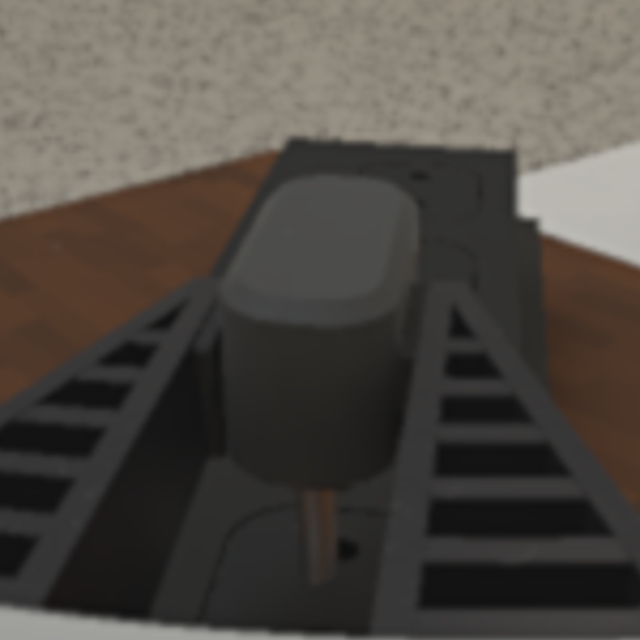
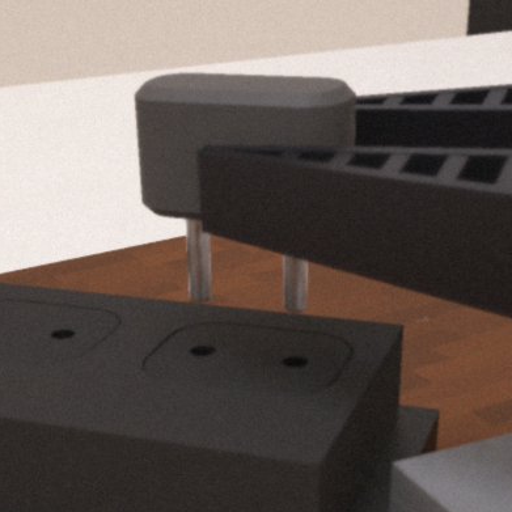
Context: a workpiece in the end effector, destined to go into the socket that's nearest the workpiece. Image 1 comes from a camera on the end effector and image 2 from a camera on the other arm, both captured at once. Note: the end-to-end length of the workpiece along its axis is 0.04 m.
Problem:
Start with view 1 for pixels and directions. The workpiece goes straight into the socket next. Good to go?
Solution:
Yes. It's lined up and straight, so guide it straight in.
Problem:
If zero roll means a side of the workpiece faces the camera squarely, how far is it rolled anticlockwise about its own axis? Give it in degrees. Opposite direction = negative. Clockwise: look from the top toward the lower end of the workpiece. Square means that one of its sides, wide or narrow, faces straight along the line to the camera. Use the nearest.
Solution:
-8
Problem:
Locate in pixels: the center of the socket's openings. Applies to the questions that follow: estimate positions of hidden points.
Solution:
[330, 593]
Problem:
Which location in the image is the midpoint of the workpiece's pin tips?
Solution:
[329, 527]
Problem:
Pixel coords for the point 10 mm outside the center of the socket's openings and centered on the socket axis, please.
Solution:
[329, 532]
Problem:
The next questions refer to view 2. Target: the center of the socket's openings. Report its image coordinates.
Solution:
[248, 356]
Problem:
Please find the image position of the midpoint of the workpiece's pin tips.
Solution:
[247, 303]
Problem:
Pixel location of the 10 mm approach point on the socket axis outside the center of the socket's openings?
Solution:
[247, 307]
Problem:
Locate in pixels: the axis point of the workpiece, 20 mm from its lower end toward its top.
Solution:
[245, 197]
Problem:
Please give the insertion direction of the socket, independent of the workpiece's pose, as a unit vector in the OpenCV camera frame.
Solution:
[0.03, 0.85, 0.52]
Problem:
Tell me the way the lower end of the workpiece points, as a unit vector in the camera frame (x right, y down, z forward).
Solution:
[0.03, 0.85, 0.52]
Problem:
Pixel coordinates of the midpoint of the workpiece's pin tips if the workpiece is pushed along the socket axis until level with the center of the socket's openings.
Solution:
[248, 356]
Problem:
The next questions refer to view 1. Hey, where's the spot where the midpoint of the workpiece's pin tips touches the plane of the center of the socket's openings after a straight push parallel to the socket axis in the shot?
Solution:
[330, 594]
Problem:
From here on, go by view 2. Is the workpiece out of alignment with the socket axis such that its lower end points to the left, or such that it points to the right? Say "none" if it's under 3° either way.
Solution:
none
